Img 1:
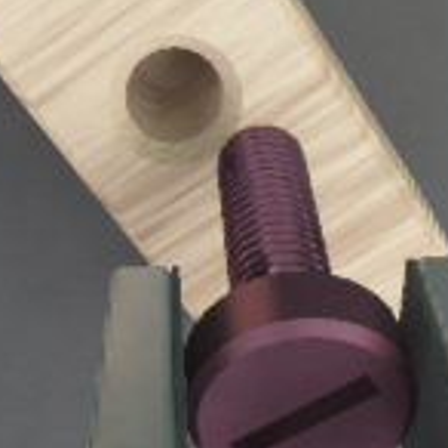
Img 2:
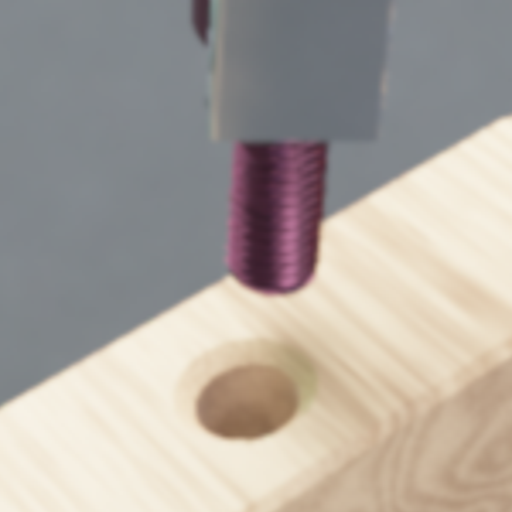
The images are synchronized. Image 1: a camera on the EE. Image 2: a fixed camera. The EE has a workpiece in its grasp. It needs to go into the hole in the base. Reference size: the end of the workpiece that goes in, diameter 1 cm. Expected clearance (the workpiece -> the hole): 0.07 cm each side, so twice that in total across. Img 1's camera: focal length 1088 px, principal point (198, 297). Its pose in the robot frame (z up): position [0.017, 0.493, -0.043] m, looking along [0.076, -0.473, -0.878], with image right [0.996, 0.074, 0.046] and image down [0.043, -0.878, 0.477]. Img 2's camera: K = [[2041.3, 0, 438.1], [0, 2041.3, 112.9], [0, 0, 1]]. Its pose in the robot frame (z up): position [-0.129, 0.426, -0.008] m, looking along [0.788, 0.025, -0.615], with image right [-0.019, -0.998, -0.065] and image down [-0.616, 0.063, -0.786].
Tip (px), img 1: (260, 162)
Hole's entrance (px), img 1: (175, 101)
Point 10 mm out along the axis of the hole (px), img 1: (177, 132)
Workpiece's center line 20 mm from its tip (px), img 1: (278, 272)
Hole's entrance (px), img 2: (245, 389)
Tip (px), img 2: (273, 268)
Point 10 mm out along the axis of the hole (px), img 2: (233, 320)
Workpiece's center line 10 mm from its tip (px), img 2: (277, 196)
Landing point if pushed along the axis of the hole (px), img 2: (282, 325)
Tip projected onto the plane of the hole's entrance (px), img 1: (253, 135)

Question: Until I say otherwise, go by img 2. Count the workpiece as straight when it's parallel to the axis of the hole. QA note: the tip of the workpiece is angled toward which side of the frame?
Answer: Left

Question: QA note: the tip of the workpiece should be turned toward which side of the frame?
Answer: Right

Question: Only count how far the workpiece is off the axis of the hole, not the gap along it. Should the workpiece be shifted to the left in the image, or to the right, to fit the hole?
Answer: It should be shifted to the left.

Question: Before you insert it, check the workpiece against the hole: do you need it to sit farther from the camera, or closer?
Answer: Closer

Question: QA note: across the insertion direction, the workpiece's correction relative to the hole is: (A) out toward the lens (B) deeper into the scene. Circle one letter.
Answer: A
